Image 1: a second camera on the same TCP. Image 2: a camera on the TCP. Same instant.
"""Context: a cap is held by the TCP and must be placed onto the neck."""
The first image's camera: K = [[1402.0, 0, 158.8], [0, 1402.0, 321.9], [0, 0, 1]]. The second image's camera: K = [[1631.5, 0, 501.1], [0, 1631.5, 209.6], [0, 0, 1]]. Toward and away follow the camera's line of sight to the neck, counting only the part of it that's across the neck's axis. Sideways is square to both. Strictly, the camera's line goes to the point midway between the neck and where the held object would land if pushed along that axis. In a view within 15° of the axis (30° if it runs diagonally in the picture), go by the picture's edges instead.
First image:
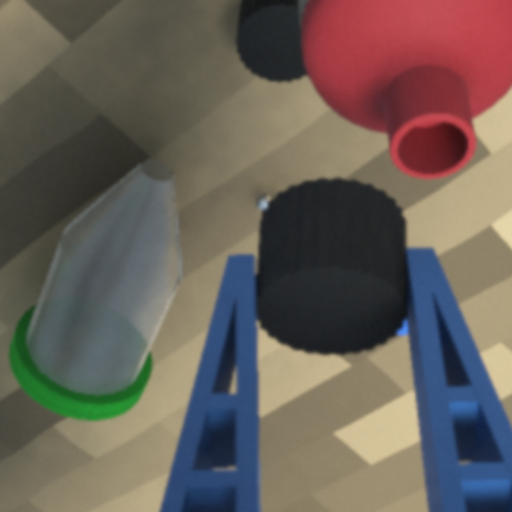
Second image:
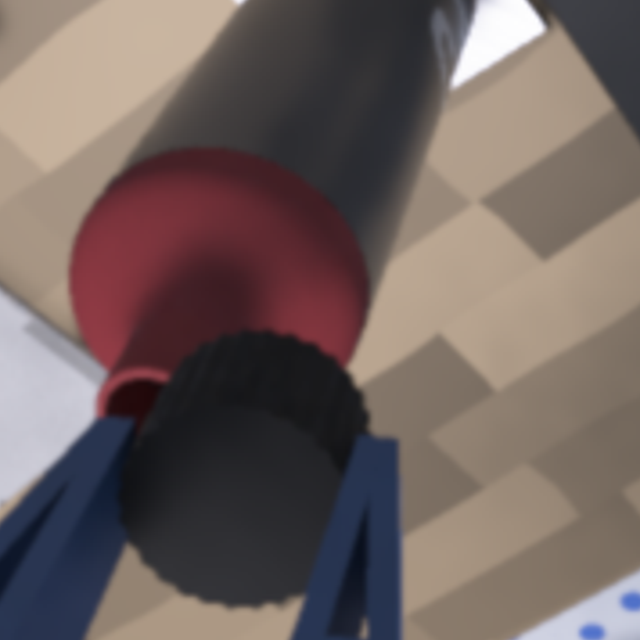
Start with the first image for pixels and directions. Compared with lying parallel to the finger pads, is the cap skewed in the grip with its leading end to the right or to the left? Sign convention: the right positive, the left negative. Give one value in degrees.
4.0
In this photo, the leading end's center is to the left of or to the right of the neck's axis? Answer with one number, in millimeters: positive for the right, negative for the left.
-12.9
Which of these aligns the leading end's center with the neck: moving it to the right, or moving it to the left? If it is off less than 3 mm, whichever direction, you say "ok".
Right
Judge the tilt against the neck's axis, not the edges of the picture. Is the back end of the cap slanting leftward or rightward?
It slants leftward.
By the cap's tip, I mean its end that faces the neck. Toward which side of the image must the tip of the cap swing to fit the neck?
Left
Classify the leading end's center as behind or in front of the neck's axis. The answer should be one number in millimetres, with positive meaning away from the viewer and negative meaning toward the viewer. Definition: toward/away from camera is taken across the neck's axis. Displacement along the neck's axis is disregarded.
3.8
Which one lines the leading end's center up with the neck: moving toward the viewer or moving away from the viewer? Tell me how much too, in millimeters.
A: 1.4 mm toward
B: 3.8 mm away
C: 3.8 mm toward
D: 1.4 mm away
C
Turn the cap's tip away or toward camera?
away
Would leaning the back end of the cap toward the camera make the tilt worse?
No
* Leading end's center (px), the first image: (332, 225)
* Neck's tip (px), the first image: (433, 148)
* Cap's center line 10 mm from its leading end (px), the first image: (330, 292)
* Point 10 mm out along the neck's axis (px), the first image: (441, 204)
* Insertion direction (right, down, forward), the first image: [0.03, -0.74, 0.67]
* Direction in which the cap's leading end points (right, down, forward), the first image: [0.09, -0.81, 0.57]
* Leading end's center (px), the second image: (265, 425)
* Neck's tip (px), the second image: (151, 418)
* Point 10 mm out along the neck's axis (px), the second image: (114, 487)
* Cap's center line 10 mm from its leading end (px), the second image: (241, 488)
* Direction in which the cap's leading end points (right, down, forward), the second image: [0.04, -0.35, 0.93]
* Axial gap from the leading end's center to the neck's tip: 7.3 mm
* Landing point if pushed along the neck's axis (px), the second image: (285, 377)
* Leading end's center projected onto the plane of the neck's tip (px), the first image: (329, 184)
